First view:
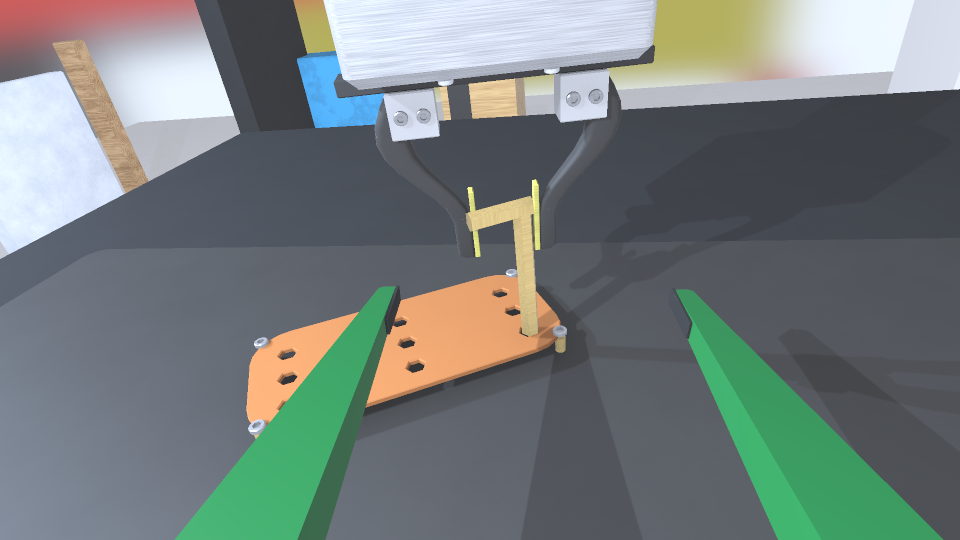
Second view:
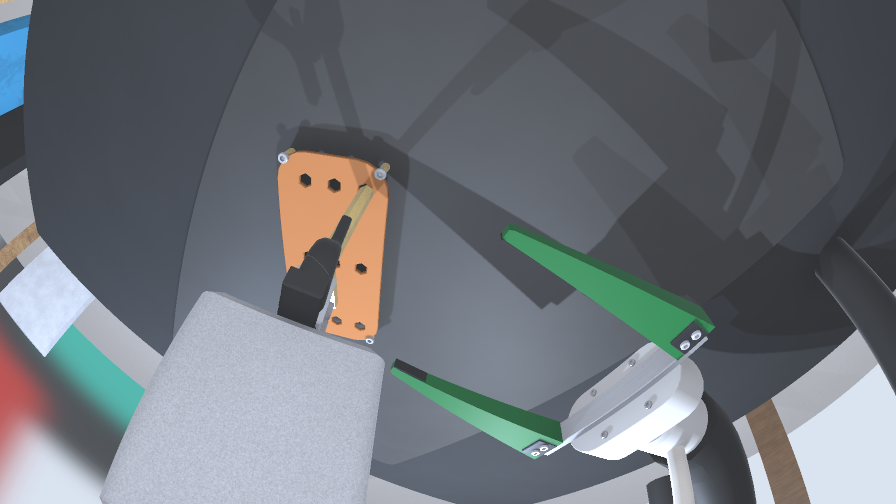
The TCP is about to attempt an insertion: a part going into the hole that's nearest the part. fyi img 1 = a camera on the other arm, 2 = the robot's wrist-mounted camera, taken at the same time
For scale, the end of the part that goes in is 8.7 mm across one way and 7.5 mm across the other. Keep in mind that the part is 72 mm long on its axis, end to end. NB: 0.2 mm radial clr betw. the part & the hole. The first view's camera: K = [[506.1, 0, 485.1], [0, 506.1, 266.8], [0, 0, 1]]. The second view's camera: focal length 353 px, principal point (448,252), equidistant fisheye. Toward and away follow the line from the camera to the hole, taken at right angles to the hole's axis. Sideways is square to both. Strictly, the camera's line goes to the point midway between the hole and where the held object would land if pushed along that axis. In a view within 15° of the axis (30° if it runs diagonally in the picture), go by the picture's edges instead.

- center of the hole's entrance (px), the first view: (528,330)
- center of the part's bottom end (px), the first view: (530,331)
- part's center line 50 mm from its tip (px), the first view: (524,243)
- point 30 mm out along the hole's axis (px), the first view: (524,278)
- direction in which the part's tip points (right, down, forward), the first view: [0.10, 0.83, 0.54]
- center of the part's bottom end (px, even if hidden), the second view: (367,191)
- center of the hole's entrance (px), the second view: (364,191)
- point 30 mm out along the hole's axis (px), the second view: (346,216)
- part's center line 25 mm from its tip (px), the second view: (354,213)
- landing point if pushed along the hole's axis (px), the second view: (367,191)
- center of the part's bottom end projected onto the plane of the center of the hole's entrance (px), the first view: (530,331)
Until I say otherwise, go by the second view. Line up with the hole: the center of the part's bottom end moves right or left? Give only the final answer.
left
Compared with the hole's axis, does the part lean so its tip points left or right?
left
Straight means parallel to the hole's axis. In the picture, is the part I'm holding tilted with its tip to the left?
Yes
